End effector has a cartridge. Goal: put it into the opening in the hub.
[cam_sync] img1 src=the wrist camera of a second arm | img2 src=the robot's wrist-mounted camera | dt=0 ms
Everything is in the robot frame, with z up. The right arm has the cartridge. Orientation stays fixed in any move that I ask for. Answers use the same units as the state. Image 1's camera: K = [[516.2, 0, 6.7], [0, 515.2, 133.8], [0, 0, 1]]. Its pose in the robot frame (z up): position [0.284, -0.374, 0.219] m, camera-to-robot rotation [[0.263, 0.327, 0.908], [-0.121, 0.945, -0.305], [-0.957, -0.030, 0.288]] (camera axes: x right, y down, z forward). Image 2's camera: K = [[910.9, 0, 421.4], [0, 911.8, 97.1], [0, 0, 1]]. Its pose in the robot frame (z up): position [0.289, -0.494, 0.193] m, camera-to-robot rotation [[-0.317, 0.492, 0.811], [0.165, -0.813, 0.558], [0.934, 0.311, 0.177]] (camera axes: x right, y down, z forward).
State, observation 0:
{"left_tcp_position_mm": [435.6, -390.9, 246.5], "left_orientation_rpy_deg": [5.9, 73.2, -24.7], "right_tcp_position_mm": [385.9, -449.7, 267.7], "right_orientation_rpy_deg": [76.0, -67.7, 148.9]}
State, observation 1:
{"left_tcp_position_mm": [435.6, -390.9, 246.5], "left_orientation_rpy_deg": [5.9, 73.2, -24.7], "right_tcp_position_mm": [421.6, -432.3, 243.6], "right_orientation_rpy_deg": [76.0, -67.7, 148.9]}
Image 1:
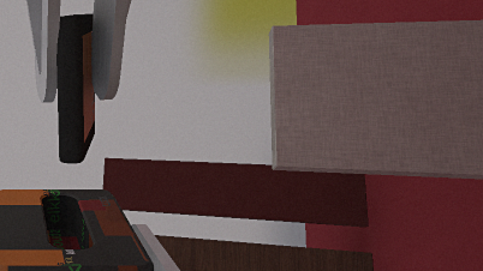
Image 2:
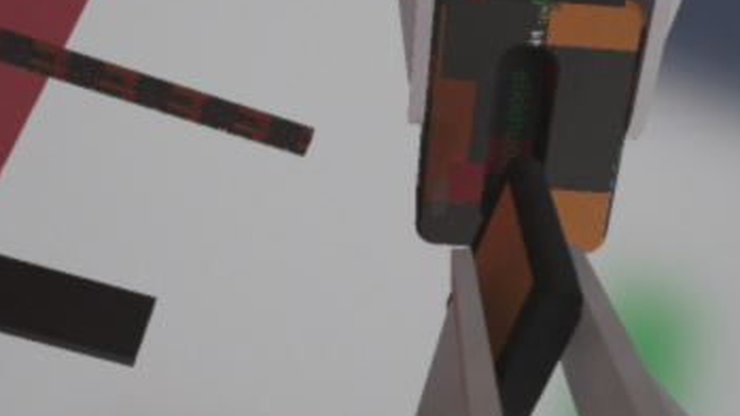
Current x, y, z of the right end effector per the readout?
[421.6, -432.3, 243.6]

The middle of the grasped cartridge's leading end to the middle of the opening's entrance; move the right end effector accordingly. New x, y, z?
[421.6, -410.8, 245.9]
